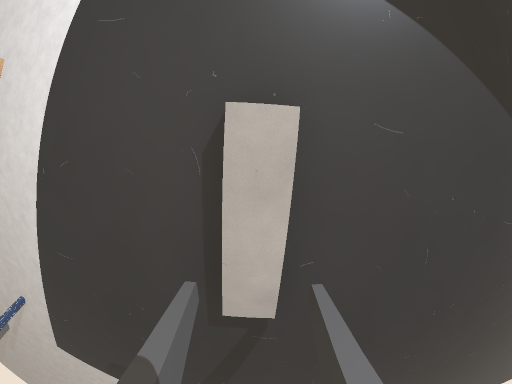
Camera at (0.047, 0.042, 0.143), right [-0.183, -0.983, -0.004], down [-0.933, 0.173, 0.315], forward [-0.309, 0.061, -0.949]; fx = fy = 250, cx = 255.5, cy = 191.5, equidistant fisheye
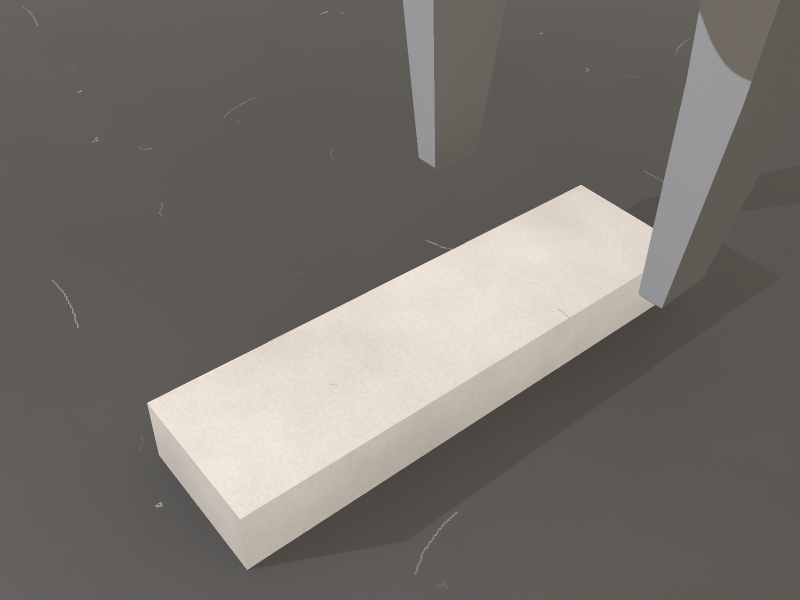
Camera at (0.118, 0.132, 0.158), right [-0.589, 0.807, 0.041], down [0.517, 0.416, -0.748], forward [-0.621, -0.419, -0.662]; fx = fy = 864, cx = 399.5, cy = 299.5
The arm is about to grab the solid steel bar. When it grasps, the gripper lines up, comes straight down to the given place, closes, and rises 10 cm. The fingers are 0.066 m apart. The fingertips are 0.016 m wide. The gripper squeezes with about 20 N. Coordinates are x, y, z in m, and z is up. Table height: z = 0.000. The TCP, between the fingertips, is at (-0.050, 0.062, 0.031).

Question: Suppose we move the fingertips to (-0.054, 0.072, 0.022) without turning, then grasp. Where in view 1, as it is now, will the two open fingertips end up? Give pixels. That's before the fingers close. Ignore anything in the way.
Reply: (188, 287) and (291, 291)

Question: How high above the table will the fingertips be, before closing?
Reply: 0.022 m

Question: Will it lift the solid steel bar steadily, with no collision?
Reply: No
